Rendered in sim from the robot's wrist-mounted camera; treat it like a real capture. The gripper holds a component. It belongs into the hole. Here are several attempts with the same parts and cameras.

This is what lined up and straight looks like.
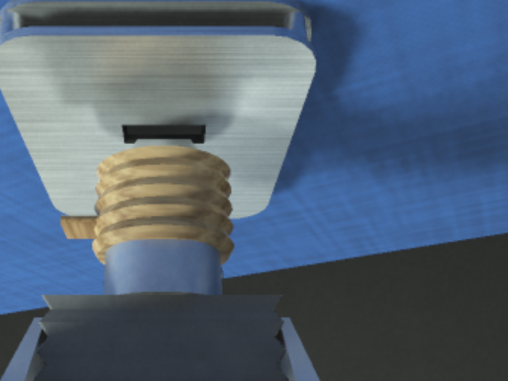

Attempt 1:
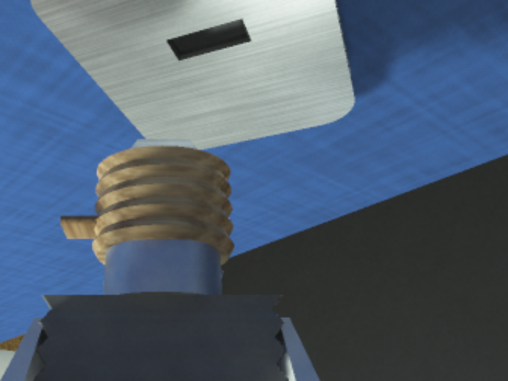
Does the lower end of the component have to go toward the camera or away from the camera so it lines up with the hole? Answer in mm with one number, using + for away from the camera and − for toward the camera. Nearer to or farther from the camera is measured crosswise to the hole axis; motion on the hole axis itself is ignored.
-5.4
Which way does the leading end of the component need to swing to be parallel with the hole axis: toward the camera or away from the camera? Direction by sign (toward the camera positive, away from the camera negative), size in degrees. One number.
1
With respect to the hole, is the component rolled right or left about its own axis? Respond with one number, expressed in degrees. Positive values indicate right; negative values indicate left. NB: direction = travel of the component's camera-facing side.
22
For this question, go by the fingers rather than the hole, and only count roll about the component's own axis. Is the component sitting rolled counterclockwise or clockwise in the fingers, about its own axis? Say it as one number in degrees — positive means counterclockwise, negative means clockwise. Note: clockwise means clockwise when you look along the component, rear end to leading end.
0
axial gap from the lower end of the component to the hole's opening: 31.4 mm
